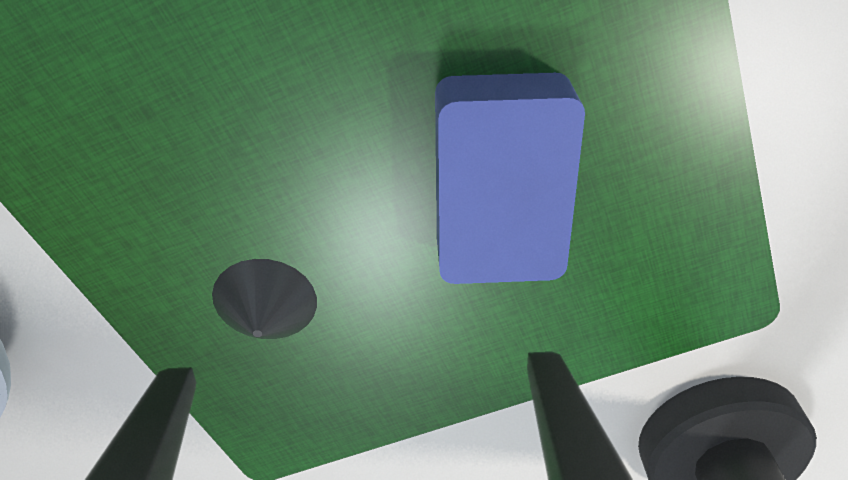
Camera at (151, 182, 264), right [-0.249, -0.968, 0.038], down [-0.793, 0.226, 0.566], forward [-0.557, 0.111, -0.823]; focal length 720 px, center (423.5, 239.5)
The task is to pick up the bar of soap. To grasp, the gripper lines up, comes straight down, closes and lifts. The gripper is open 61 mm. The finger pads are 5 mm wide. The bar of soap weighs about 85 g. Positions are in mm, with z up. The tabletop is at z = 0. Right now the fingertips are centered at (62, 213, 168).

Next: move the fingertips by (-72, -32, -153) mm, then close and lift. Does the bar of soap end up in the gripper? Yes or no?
Yes
